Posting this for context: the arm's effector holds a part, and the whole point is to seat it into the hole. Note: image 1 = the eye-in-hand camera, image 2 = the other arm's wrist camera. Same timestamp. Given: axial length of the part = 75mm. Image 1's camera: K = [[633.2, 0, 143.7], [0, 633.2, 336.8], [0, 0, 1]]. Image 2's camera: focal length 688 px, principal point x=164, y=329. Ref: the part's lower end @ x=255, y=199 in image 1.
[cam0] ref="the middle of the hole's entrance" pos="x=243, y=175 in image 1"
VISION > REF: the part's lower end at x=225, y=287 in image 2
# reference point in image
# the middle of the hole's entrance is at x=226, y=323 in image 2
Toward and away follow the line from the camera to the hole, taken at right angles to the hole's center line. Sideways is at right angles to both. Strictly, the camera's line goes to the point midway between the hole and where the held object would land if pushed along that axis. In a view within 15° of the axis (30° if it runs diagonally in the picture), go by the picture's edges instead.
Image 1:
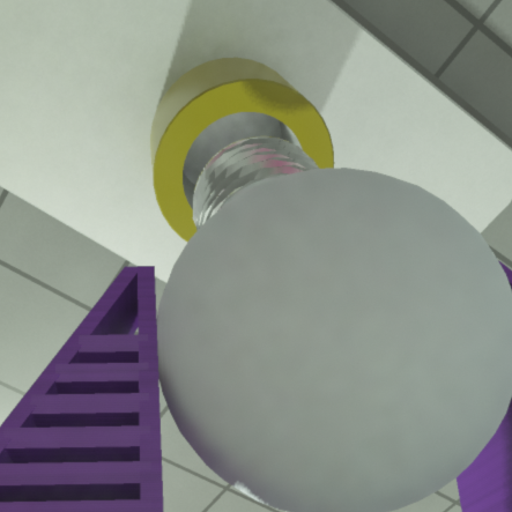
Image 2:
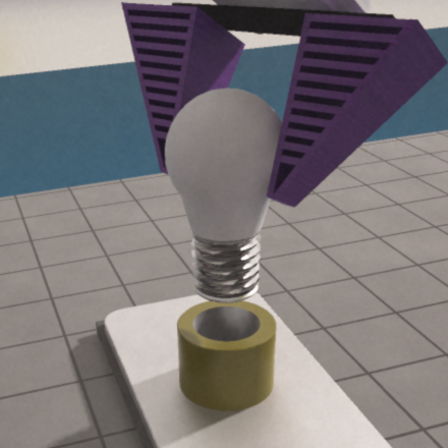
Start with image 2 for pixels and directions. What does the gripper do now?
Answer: It's lined up and straight, so push it straight in.
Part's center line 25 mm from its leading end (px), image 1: x=280, y=250
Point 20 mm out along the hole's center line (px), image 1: x=258, y=207
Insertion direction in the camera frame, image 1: [-0.01, -0.53, 0.85]
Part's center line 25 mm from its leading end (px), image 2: x=225, y=228
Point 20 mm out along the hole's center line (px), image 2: x=226, y=279
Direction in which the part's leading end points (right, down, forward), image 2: [0.05, 0.84, 0.53]
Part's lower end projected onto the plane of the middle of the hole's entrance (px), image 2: x=225, y=323
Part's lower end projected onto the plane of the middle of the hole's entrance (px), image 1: x=243, y=173
